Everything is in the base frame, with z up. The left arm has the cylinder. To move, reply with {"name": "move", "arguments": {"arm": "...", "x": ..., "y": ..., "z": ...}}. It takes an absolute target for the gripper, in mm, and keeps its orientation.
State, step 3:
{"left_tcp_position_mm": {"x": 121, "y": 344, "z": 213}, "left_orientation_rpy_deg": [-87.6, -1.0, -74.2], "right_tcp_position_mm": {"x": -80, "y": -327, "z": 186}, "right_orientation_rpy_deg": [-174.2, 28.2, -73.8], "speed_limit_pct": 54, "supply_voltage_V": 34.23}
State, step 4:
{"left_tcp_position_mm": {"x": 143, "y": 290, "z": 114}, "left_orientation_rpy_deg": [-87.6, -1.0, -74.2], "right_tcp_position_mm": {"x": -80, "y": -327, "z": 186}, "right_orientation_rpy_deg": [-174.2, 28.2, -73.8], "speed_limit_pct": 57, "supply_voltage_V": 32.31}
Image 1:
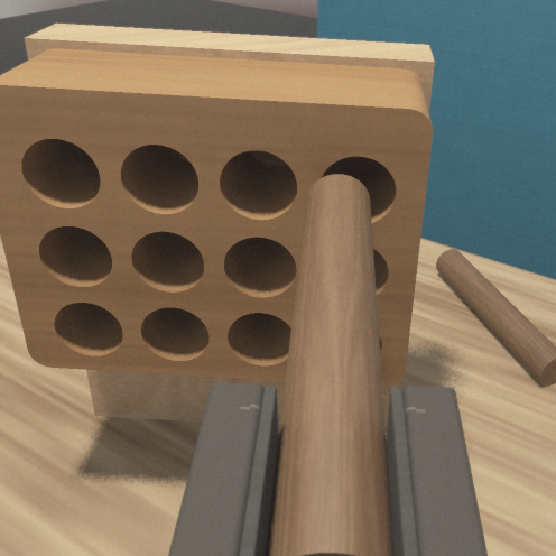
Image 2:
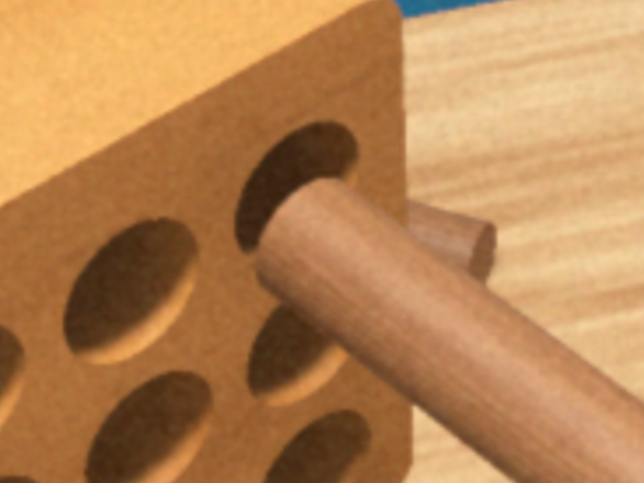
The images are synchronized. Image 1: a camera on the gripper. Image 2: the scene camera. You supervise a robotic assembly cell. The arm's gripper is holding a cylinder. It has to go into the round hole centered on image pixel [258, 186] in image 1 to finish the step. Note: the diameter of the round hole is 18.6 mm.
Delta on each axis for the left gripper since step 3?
{"x": 22, "y": -54, "z": -99}
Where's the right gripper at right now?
{"x": -80, "y": -327, "z": 186}
